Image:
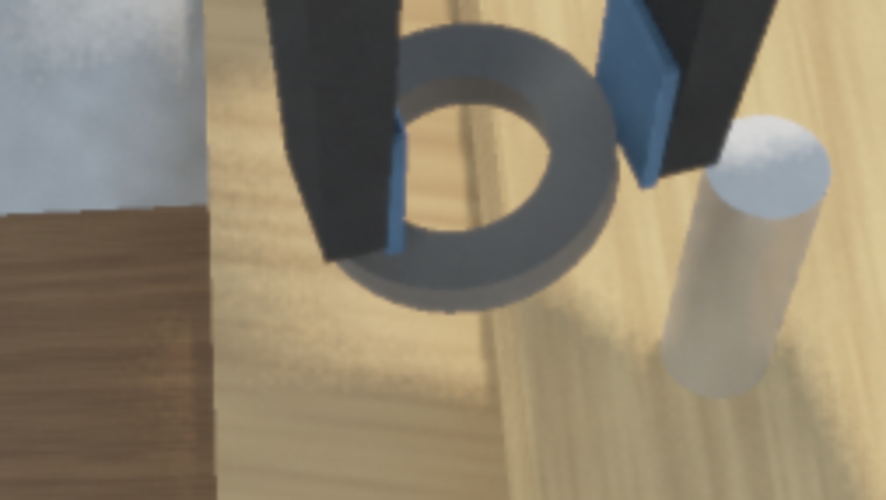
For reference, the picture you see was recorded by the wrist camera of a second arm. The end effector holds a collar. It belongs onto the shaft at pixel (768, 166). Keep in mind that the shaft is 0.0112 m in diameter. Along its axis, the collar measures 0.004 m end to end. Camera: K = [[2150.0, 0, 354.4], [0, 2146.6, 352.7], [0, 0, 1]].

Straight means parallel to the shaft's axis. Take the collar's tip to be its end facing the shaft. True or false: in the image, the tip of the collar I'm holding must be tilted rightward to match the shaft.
False
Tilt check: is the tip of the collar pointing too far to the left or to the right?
right
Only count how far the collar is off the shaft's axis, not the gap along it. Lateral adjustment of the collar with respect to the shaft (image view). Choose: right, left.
Right
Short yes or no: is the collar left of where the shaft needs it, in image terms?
Yes
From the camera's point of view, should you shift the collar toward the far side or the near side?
The far side
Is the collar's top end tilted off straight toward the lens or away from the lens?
Toward the lens, 4 degrees.
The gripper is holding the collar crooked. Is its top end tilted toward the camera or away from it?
toward
